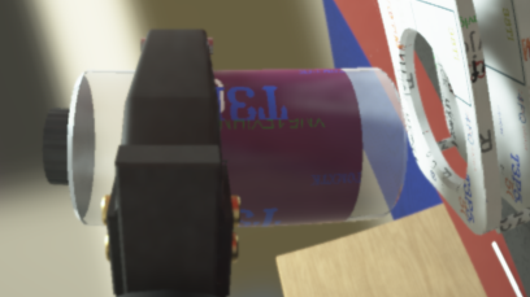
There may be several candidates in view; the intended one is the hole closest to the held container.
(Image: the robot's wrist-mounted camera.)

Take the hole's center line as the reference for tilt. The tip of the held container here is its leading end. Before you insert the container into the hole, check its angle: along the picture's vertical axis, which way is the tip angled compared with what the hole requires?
Down
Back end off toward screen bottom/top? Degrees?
Toward screen top, 14°
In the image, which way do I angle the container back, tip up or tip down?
Tip up
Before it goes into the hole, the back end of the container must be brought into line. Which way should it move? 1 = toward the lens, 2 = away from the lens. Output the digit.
2
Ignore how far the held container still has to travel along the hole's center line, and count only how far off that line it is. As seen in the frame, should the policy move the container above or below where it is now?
Above
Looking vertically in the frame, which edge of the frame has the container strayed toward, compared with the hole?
The bottom edge
